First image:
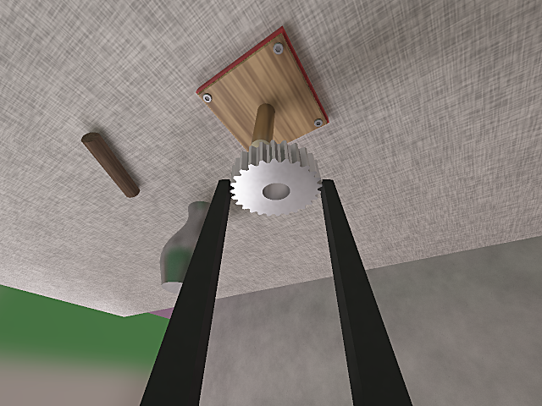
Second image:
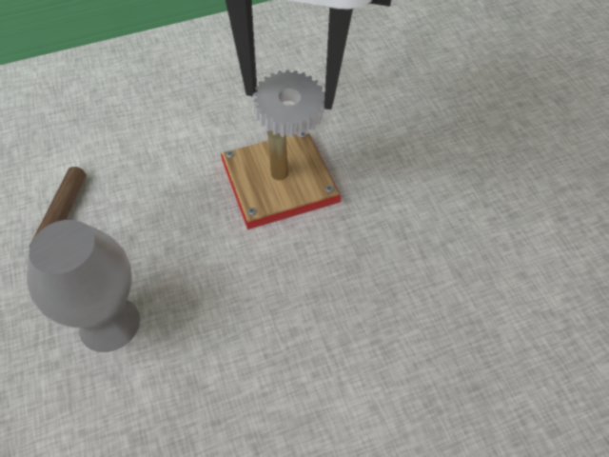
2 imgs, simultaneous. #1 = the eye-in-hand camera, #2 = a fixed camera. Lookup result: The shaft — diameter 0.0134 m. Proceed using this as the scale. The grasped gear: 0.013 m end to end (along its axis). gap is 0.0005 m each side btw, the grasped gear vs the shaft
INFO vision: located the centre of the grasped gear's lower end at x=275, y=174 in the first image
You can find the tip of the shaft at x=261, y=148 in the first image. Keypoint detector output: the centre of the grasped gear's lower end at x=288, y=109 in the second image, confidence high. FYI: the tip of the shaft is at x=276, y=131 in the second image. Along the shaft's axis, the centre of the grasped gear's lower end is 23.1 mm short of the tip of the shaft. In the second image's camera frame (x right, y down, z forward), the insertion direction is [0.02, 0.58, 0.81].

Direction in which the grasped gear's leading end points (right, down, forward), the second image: [-0.04, 0.50, 0.86]
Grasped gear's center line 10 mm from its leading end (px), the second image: x=289, y=99

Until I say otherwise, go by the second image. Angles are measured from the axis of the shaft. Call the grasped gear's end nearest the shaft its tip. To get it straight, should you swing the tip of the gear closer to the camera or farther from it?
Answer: closer

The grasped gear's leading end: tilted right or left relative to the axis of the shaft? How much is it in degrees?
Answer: Left, 3 degrees
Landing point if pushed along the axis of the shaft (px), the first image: x=276, y=148
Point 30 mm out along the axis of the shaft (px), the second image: x=274, y=100
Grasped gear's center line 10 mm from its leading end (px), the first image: x=276, y=188
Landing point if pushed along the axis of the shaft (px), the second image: x=290, y=133
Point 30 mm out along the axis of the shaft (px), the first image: x=256, y=182

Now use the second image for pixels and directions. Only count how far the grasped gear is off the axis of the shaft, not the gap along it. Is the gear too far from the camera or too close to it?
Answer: Too close to the camera, by 2.2 mm.

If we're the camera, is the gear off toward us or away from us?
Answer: toward us
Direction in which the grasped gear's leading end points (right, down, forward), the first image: [-0.05, -0.79, 0.61]
